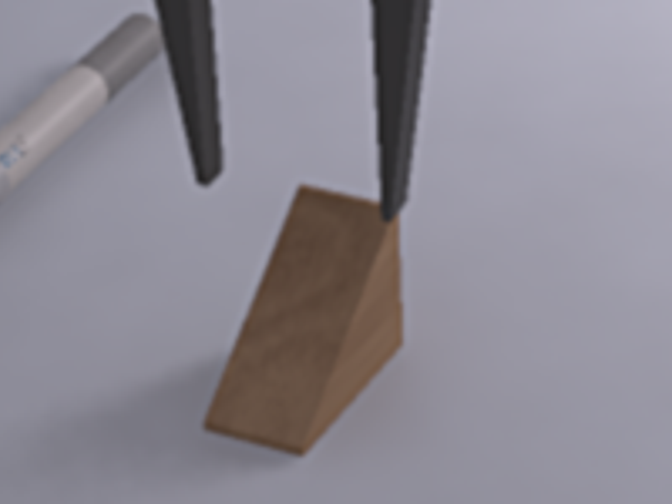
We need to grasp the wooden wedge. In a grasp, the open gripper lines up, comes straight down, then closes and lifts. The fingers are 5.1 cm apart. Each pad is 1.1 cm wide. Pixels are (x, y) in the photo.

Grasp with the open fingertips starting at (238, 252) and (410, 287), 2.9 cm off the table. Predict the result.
It's held firmly, and lifts cleanly.
